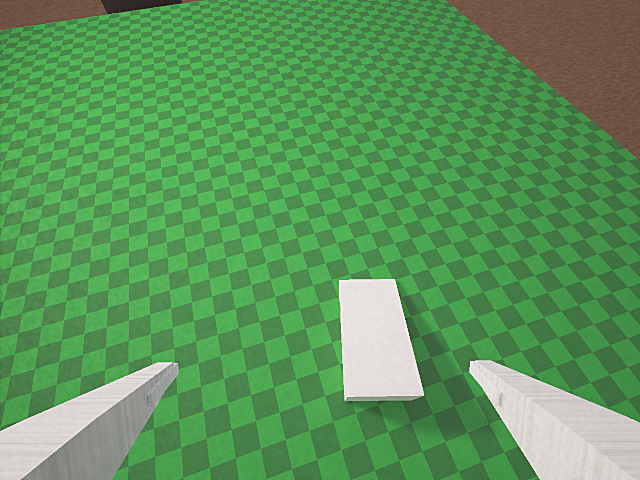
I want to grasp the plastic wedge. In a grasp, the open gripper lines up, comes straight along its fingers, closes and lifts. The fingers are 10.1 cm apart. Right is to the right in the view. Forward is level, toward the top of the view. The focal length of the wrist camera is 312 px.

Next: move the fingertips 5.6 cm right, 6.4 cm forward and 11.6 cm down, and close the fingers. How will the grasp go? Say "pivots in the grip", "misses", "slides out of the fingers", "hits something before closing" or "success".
success

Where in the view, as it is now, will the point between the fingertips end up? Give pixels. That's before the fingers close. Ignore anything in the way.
(395, 305)

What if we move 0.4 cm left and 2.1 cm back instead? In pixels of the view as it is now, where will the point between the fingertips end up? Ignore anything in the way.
(311, 439)
